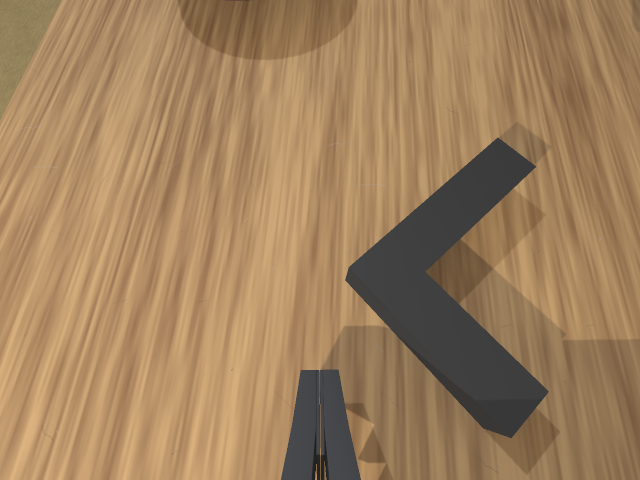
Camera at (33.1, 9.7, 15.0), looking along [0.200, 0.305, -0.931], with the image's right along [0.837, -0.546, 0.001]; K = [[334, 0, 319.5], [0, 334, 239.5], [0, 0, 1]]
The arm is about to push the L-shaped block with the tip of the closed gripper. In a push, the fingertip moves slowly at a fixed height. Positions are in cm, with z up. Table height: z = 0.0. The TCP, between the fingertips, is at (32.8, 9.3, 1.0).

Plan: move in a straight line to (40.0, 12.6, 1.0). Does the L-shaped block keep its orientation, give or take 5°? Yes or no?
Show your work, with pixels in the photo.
The push goes from (319, 385) to (410, 225).
In the photo, it goes mostly up.
The center of mass is at (444, 267).
The push's line passes left of the center of mass.
Pushing up, left of the center of mass, turns it clockwise.
Answer: No

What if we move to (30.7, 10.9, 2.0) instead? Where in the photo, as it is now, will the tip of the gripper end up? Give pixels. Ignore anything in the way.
(246, 379)
